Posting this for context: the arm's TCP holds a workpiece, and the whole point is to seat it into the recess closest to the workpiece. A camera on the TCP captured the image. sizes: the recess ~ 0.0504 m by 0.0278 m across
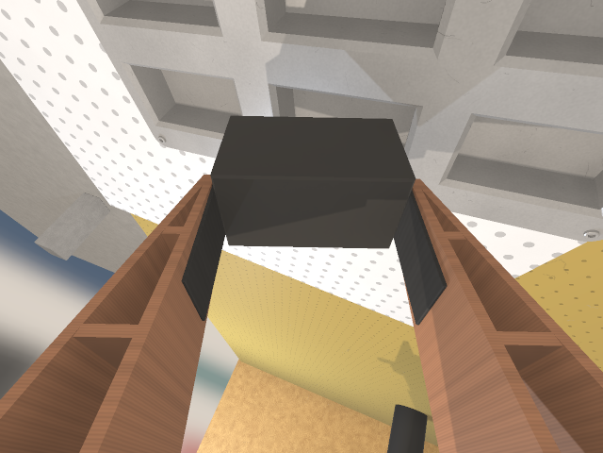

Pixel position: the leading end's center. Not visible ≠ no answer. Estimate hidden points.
(309, 153)
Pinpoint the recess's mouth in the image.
(338, 132)
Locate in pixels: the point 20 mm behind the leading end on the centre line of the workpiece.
(310, 192)
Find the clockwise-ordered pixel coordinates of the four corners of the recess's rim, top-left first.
(273, 89), (415, 110), (397, 172), (282, 148)
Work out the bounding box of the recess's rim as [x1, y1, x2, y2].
[273, 89, 415, 172]
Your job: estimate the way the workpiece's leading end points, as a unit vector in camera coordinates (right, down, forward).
[0.01, -0.74, 0.67]
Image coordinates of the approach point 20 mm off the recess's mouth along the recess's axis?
(322, 168)
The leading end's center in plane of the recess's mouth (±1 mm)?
no
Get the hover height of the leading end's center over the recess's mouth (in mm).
19.2
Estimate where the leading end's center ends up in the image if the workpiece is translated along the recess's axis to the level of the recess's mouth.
(326, 120)
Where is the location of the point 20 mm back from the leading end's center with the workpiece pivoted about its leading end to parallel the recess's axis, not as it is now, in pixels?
(287, 196)
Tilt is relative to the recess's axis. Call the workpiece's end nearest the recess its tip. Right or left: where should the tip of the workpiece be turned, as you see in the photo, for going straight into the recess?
right
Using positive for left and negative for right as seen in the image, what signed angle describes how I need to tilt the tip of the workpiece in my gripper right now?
-16°
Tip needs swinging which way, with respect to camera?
Toward the camera.
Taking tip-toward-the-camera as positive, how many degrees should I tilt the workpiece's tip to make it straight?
15 degrees
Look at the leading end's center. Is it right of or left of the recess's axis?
left
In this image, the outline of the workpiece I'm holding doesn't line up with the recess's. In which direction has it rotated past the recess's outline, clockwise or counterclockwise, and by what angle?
Clockwise, 3°.
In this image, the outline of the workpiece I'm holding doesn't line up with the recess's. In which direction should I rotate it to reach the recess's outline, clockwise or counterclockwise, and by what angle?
Counterclockwise, 3°.
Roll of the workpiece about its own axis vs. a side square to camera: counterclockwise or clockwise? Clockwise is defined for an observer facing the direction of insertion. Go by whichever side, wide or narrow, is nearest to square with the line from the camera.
clockwise
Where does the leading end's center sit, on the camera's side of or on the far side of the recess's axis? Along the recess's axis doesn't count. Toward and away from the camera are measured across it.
camera's side
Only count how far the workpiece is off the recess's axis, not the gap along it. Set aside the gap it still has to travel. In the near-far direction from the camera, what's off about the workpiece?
It's too near the camera.
